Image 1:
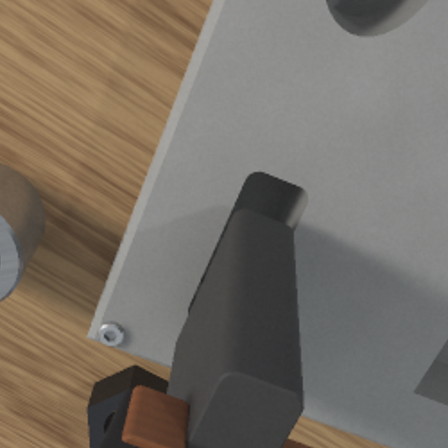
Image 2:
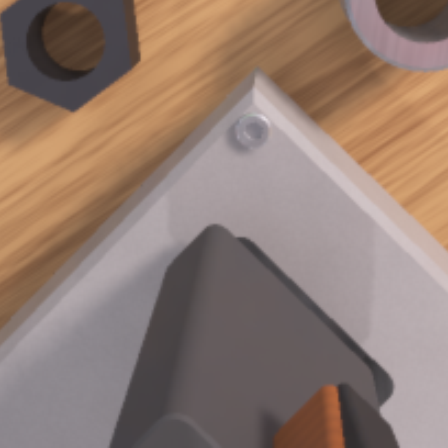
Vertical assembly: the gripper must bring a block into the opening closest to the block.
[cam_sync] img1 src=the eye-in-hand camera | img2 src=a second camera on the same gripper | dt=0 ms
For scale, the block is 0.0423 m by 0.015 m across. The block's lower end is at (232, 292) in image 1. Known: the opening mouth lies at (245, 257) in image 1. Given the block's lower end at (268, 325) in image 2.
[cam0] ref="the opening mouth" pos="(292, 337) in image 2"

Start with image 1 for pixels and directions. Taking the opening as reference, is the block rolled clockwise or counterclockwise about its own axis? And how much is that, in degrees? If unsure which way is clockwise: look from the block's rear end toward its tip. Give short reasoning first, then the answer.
Across its tip, its midline runs from (205, 281) to (259, 302)
Matched to the opening, that would run from (205, 281) to (259, 302)
So it's rolled about 0°
Final answer: 0°

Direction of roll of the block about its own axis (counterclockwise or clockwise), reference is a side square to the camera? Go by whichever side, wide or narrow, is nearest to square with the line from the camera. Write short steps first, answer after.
Across its tip, its midline runs from (205, 281) to (259, 302)
Square to the camera, that would run from (203, 289) to (261, 294)
So it's rolled about 19° clockwise
Final answer: clockwise

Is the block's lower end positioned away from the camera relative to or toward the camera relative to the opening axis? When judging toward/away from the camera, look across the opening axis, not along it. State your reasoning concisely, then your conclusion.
Image 1: tip at (232, 292), opening at (245, 257)
Image 2: tip at (268, 325), opening at (292, 337)
Let g be the gap along the axis, d the offset away from image 1's camera, and s the offset to the right in image 1
s ≈ -2.9 mm
In image 1 it looks 8.3 mm out along the axis: 0.43 g + 0.9 d + 0.01 s = 8.3
In image 2 it looks -2.0 mm out along the axis: 0.4 g - 0.39 d + 0.83 s = -2.0
Solving: g = 6.8 mm, d = 6.0 mm
Final answer: away

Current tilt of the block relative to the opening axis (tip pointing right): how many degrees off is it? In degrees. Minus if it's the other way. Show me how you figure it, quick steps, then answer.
Tip at (232, 292)
50 mm back along its center line: (222, 414)
If it were straight, that would be at (224, 414)
The difference has a component of 1.8 px left
At about 5.26 px/mm, that's 1.8 / 5.26 = 0.3 mm
Its rear end leans asin(0.3 / 50) = 0° that way
Final answer: 0
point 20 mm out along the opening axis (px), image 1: (244, 296)
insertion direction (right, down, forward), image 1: [0.06, -0.51, 0.86]
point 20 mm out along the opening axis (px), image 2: (293, 388)
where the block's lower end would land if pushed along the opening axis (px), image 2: (269, 310)
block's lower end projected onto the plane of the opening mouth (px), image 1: (233, 279)
